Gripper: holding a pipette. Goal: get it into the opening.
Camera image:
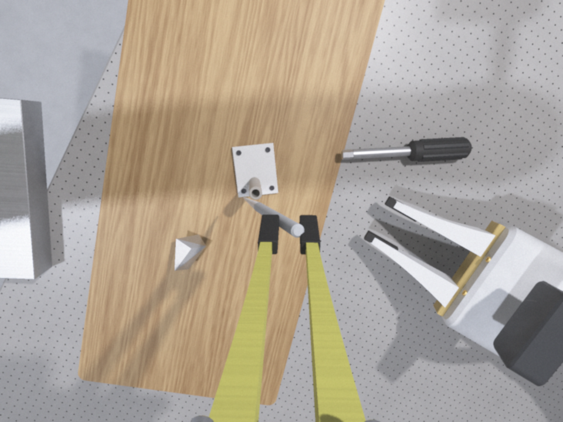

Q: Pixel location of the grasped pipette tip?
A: (243, 197)
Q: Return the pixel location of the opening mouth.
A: (255, 193)
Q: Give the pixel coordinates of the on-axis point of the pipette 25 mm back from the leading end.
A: (250, 201)
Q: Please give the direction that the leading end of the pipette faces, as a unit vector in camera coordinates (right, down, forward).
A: [-0.28, -0.15, 0.95]
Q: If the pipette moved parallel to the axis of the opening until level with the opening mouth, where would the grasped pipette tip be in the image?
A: (243, 197)
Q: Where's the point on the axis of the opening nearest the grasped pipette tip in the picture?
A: (255, 193)
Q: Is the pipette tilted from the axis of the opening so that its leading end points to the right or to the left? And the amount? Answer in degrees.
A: 11 degrees left
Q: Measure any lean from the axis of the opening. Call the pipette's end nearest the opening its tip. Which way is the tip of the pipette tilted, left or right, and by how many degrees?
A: Left, 11 degrees
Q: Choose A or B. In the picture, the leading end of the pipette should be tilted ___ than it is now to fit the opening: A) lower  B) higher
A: B
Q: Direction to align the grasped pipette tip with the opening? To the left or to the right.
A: right
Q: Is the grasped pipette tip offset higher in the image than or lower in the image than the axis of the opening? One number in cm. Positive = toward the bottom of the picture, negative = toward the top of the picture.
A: 0.32
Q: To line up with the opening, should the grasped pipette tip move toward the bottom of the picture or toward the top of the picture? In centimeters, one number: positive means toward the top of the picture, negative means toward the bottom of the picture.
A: 0.32
